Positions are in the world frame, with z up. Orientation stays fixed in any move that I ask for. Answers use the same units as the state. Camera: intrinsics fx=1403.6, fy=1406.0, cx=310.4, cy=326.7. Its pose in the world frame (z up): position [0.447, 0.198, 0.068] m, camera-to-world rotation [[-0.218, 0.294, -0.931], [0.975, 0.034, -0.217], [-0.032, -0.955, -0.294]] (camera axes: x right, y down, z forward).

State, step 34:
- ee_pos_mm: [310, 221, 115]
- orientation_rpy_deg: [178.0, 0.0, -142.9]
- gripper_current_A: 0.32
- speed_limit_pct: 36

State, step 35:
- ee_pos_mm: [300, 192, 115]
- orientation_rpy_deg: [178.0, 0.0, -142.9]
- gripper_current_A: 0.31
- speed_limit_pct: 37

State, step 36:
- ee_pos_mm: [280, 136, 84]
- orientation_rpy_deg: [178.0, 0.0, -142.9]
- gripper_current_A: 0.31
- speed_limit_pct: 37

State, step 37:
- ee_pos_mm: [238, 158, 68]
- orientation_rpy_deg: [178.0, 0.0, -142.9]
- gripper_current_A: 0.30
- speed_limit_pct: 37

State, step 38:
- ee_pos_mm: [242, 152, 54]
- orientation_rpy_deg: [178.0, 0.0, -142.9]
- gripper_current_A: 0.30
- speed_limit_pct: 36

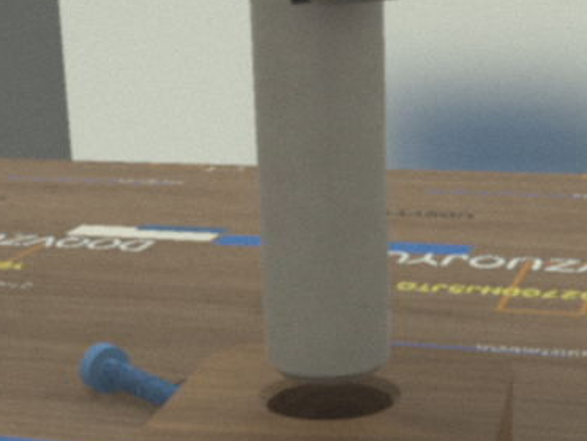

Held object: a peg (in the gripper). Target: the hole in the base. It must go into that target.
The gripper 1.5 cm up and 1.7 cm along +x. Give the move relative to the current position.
[17, 0, 15]

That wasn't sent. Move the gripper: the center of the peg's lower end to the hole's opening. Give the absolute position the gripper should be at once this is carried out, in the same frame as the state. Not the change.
[242, 152, 49]
